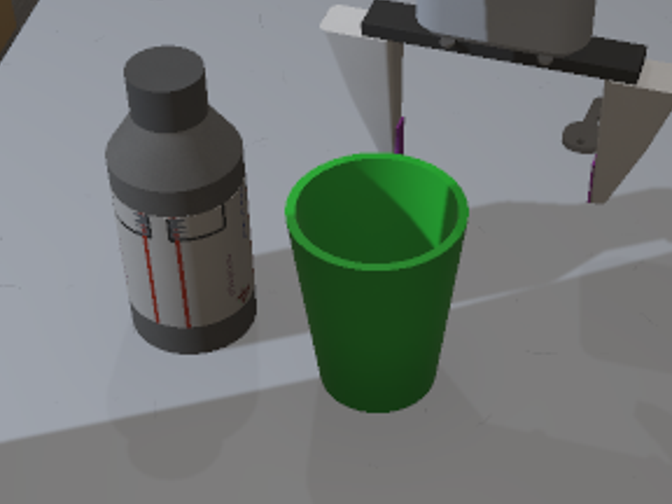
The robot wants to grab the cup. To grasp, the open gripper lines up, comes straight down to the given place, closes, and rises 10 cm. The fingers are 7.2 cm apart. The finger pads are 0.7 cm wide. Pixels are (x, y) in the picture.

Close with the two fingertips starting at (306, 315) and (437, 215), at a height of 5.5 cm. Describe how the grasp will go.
It's held firmly, and lifts cleanly.
